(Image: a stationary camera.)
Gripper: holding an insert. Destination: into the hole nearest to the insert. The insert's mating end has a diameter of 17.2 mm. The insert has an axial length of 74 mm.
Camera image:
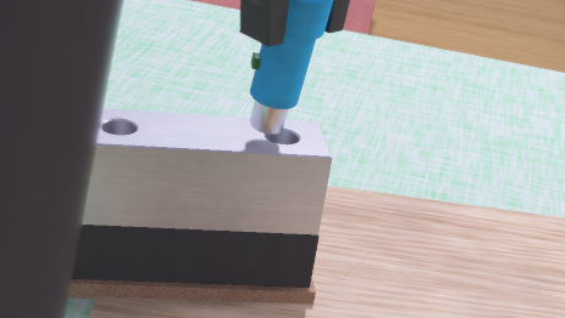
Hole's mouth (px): (282, 136)
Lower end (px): (266, 125)
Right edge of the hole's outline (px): (299, 138)
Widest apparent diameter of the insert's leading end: 33 px
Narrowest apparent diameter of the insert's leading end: 17 px
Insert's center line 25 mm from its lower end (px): (278, 81)
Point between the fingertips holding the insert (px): (292, 31)
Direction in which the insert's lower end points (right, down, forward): [-0.21, 0.76, 0.62]
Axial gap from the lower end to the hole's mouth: 8.8 mm
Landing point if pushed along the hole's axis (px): (264, 140)

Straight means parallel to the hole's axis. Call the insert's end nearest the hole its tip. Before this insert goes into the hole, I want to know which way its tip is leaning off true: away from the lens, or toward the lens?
Away from the lens

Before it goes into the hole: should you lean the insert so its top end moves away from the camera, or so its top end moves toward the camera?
away

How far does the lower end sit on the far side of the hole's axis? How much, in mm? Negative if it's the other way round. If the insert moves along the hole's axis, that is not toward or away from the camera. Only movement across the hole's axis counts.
-8.4

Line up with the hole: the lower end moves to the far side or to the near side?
Far side

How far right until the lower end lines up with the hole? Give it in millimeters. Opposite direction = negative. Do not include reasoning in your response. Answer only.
8.7

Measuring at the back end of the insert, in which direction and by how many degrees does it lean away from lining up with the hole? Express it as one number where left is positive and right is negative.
-6°

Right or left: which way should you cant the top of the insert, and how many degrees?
Left, 6 degrees
